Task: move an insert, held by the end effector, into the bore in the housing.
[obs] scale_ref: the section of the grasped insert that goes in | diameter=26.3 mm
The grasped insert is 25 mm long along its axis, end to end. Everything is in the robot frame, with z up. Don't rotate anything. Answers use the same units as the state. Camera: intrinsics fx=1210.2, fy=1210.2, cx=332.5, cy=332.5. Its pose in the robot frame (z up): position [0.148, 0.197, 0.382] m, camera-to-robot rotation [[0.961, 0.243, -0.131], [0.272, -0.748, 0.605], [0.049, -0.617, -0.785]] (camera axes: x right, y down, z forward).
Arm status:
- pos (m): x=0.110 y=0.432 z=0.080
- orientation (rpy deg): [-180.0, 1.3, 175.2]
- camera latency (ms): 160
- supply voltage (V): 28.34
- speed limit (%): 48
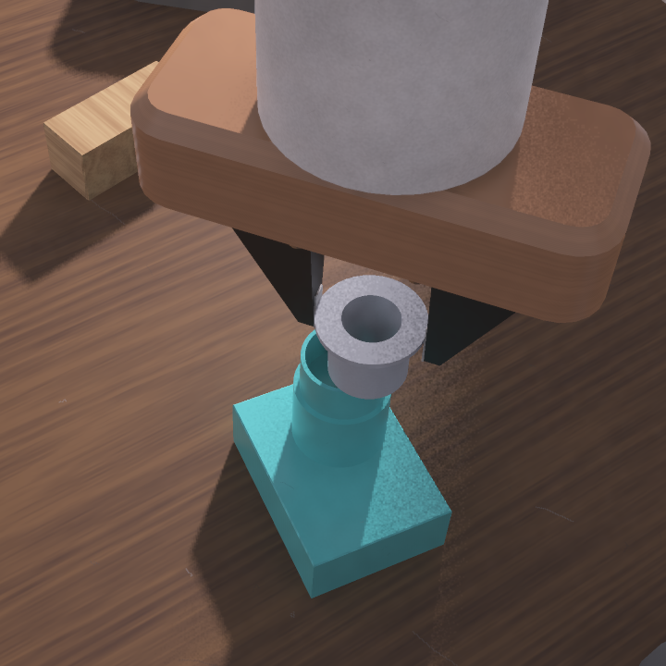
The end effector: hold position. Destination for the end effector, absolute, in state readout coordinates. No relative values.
x=0.110 y=0.432 z=0.080
